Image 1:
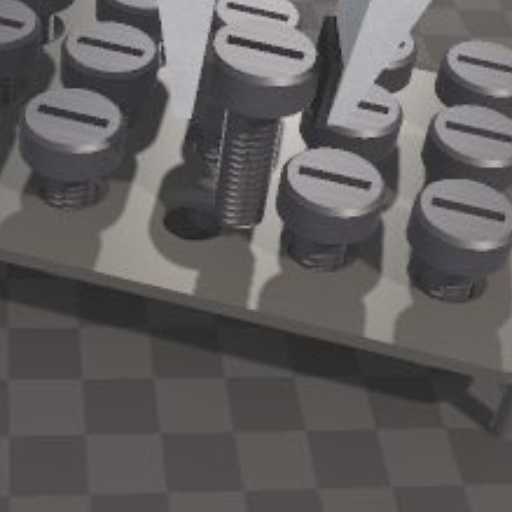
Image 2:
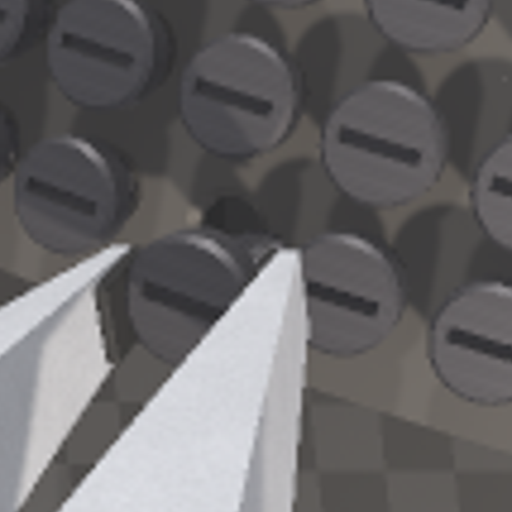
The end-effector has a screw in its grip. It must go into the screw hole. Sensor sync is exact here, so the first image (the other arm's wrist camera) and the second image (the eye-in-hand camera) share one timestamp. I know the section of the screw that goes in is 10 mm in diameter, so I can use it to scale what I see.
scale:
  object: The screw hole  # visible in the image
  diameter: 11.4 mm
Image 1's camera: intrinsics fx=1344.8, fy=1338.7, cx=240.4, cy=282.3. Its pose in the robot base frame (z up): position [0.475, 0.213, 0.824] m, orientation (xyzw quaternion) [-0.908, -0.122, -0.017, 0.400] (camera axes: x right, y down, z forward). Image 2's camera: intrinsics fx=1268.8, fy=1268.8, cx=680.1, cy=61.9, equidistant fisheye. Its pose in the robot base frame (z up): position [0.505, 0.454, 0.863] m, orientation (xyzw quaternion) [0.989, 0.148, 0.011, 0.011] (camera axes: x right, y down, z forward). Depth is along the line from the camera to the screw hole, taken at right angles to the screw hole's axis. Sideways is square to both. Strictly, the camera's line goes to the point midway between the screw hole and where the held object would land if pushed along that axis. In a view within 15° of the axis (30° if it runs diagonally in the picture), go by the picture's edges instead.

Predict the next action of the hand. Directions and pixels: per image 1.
Shift the screw 8.0 mm left and 2.4 mm away from the camera. Then slide it straight in.
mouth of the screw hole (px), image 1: [193, 214]
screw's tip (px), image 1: [237, 213]
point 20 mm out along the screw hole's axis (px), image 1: [205, 128]
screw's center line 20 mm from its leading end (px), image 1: [252, 125]
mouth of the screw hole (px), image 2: [227, 231]
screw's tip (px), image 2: [263, 258]
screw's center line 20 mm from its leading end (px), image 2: [222, 281]
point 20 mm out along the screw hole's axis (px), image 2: [184, 251]
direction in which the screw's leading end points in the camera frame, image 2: [-0.02, -0.02, 1.00]
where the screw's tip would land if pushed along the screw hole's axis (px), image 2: [270, 254]
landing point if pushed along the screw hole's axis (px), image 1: [234, 229]
